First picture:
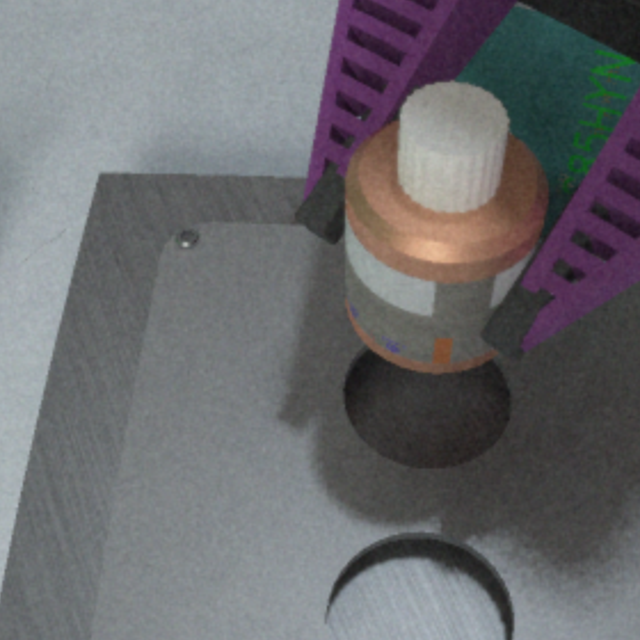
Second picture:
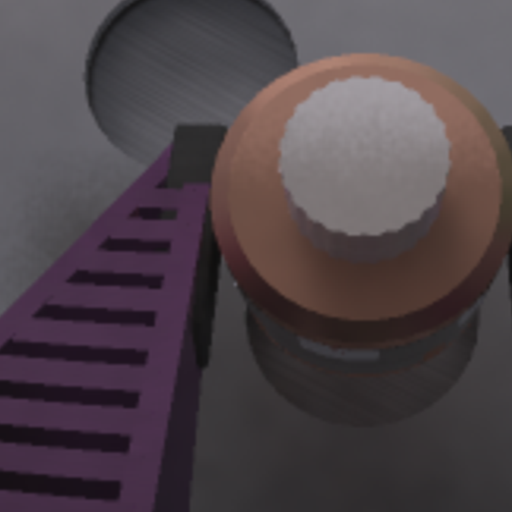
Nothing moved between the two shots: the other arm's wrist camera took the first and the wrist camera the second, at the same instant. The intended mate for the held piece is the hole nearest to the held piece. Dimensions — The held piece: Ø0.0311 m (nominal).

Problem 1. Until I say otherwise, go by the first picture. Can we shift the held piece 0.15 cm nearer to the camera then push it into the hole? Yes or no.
No. That move goes the wrong way. Shift the held piece 0.15 cm further from the camera. Then guide it straight in.
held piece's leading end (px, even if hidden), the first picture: [433, 304]
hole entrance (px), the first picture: [428, 392]
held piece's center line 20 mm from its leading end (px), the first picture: [442, 232]
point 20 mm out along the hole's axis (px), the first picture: [435, 338]
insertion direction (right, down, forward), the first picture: [0.00, 0.48, 0.88]
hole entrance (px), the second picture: [362, 314]
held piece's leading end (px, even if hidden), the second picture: [364, 258]
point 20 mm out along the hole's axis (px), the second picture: [363, 290]
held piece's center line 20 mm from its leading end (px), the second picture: [364, 221]
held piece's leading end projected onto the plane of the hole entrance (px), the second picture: [363, 302]
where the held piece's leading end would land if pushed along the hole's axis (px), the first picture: [422, 398]
